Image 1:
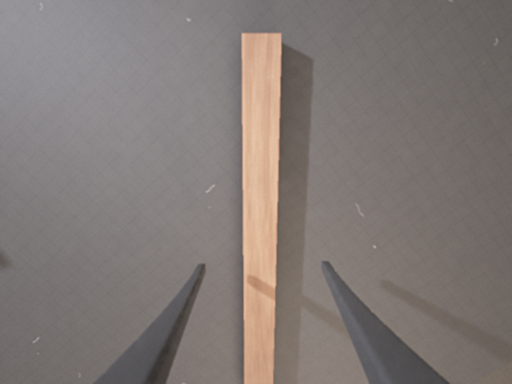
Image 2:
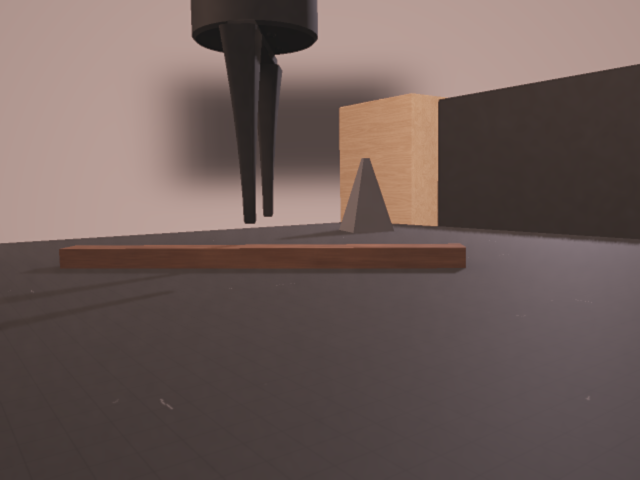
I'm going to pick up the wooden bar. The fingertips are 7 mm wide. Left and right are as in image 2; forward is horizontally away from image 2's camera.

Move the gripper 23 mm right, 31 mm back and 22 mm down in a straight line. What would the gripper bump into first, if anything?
The wooden bar
